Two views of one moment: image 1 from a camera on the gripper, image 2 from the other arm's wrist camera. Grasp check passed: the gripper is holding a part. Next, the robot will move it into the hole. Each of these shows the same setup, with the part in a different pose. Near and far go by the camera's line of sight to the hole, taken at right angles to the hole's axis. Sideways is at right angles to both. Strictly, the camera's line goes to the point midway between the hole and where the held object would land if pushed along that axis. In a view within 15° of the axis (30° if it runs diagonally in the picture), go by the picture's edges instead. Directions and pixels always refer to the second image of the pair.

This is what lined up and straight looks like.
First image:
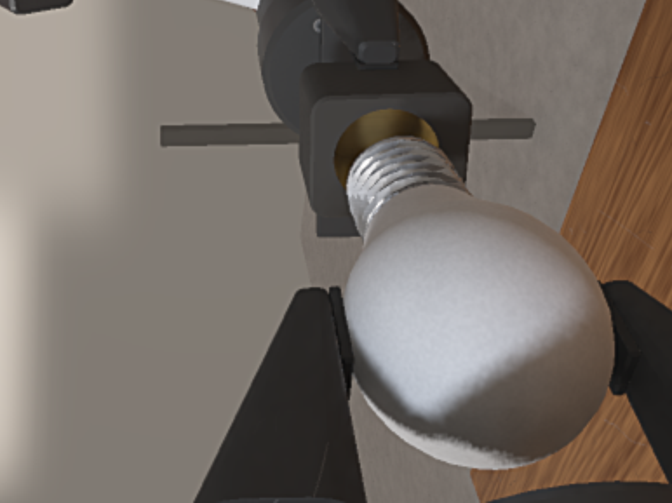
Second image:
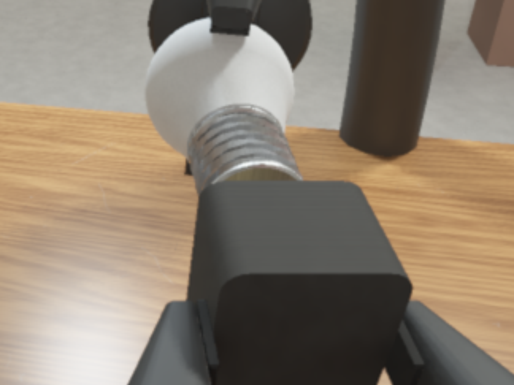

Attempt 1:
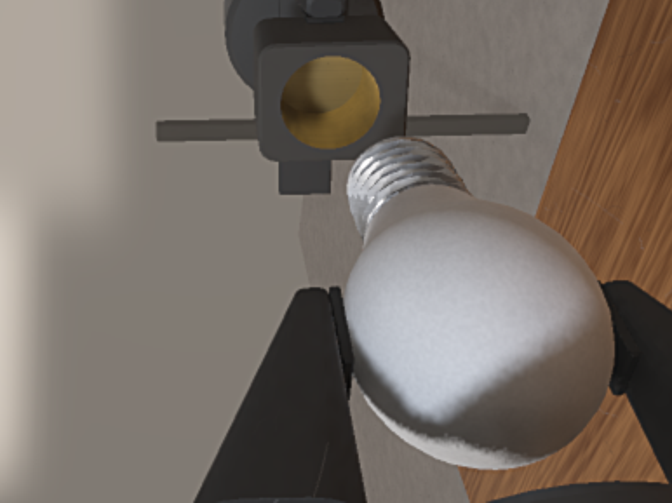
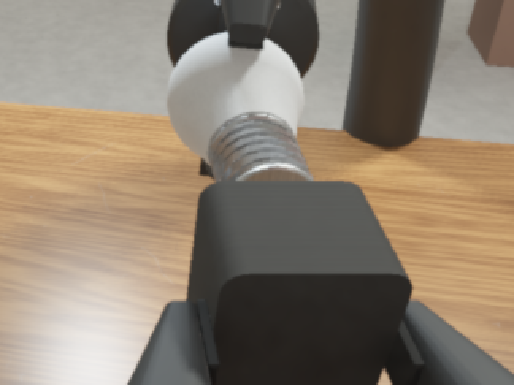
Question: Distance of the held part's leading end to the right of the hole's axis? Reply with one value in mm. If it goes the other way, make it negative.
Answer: 3.8
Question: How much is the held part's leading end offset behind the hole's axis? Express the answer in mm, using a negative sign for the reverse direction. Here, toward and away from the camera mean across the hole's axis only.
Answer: 14.9
